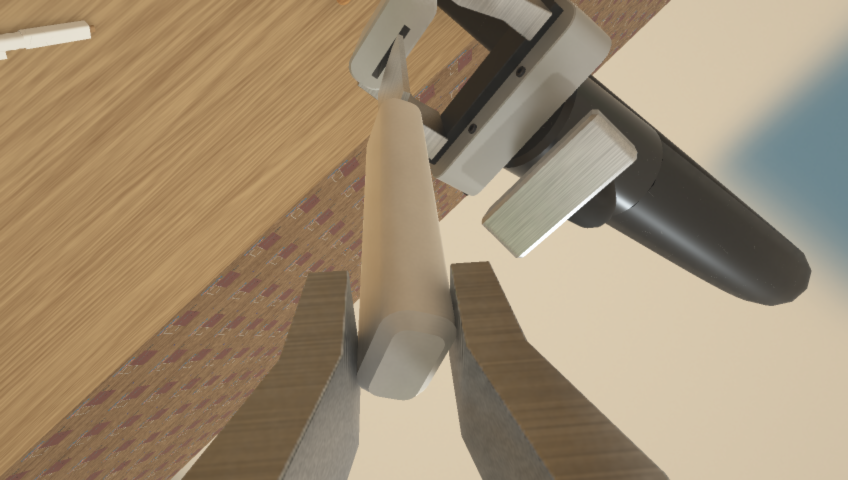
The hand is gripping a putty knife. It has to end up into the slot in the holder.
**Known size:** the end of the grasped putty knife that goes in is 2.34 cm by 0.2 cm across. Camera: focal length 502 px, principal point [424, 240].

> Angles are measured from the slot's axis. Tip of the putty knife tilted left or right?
Left
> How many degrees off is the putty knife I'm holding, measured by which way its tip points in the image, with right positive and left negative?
-5°
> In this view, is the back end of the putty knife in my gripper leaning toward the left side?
No
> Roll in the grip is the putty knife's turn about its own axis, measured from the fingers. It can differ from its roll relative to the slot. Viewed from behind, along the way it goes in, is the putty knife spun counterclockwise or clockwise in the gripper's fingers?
clockwise
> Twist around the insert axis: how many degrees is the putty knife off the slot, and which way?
15°, counterclockwise
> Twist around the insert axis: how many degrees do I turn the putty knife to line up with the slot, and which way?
15°, clockwise
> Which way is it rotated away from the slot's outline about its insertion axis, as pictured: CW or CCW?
CCW
